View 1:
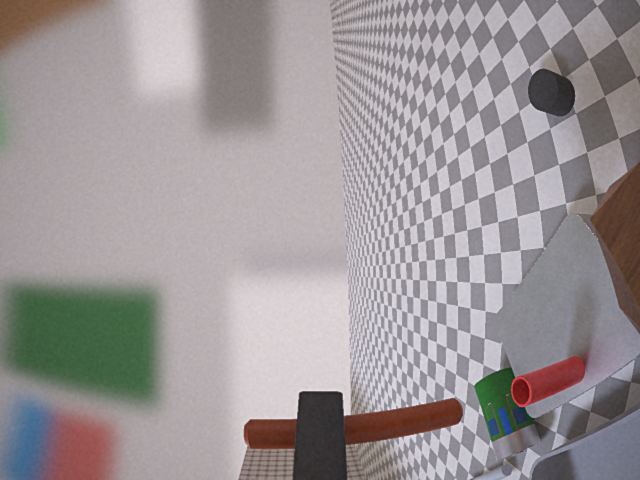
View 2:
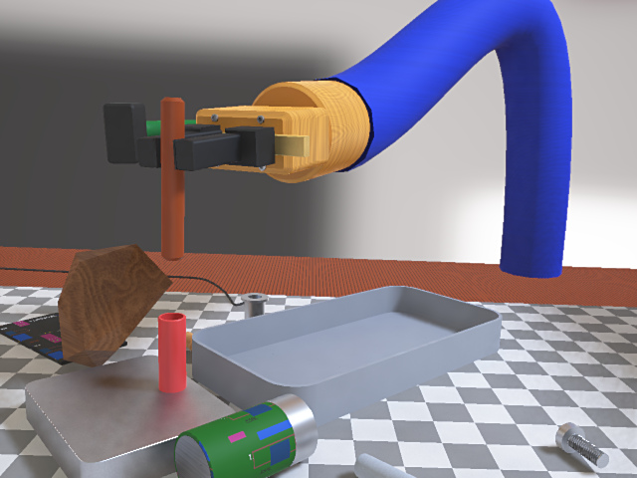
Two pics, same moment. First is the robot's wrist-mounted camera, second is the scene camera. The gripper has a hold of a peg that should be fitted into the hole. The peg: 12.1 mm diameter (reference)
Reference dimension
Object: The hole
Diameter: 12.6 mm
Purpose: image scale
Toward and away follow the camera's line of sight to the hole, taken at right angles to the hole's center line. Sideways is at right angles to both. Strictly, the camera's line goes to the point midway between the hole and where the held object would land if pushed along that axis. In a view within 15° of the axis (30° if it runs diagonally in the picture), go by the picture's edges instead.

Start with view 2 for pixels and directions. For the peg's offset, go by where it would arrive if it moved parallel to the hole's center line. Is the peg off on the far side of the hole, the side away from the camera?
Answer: No
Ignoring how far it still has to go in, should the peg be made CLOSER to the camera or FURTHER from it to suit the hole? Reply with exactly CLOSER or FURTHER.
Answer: FURTHER
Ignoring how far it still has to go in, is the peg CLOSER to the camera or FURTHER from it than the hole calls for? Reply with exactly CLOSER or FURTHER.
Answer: CLOSER
